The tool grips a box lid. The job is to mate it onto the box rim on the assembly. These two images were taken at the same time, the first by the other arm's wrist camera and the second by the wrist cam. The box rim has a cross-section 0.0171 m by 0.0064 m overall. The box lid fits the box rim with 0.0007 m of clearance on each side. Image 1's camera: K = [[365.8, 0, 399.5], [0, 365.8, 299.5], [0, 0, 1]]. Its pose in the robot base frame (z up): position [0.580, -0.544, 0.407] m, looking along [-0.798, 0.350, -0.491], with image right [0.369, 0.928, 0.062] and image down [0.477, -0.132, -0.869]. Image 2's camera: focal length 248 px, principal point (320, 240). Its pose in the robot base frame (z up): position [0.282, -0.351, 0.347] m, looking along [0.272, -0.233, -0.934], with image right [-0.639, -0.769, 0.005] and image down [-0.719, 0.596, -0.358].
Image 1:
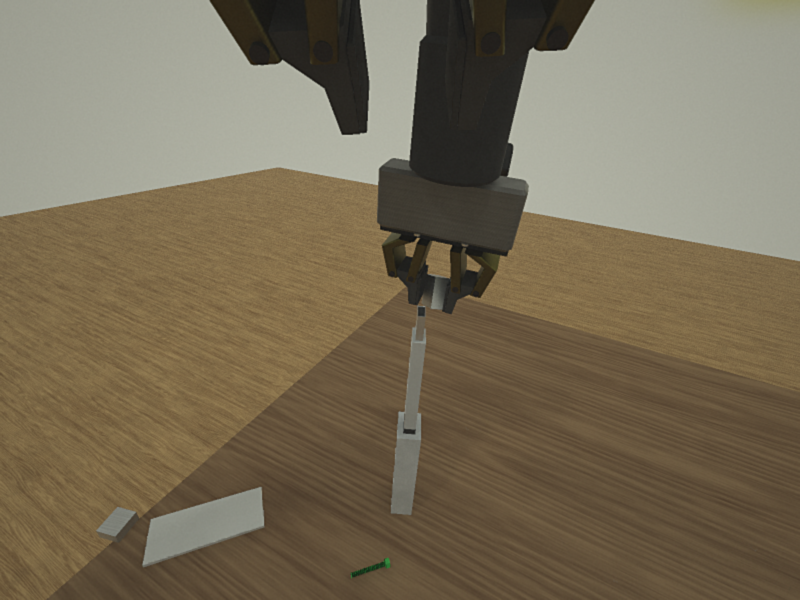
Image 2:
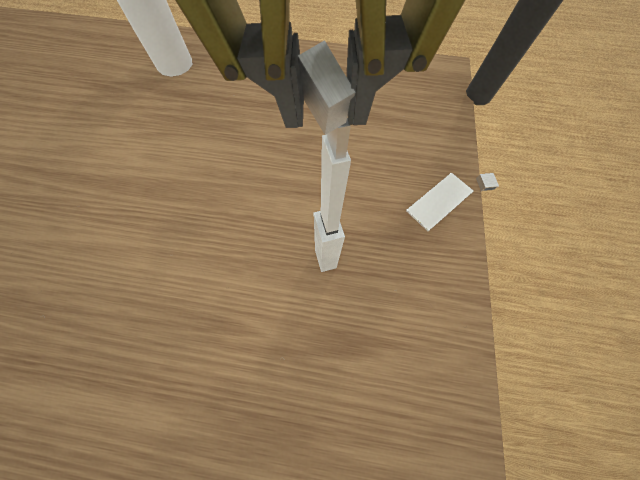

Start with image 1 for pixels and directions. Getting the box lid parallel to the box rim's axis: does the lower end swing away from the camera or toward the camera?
Away

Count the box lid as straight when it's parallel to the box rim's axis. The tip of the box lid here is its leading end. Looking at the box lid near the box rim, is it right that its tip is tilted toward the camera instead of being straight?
Yes

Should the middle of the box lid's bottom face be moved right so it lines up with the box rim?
No

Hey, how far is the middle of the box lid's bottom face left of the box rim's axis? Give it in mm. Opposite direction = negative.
-8

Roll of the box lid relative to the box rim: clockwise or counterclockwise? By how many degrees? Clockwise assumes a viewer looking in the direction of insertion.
Counterclockwise, 16°

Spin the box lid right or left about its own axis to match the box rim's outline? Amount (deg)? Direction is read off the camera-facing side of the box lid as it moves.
Left, 16°

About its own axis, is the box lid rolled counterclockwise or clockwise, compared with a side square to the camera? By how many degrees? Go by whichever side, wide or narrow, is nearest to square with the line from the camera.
Counterclockwise, 22°

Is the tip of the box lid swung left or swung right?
It's swung left.

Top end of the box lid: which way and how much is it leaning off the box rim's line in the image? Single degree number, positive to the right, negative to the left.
2°

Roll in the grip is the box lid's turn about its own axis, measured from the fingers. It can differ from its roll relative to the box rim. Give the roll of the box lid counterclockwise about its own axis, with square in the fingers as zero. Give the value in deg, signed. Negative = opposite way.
30
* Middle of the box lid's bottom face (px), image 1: (432, 306)
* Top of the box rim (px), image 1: (421, 311)
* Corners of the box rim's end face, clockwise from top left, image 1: (417, 305), (425, 306), (425, 317), (417, 316)
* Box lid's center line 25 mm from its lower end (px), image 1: (437, 276)
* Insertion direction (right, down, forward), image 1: [-0.06, 0.87, 0.49]
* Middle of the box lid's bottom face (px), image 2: (323, 108)
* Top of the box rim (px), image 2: (339, 114)
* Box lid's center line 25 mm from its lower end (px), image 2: (326, 74)
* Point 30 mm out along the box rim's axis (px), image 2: (345, 49)
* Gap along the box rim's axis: 5 mm
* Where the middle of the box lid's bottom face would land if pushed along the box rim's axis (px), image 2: (323, 117)
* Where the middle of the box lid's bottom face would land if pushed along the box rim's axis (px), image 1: (432, 312)

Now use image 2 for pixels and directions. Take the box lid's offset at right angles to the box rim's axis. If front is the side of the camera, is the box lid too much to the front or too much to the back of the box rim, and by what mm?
Too much to the front, 3 mm.

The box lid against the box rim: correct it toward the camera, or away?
away

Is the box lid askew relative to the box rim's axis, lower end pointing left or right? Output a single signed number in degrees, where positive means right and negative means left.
-3

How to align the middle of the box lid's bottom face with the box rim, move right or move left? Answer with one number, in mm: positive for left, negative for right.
-8

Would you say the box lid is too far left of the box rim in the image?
Yes
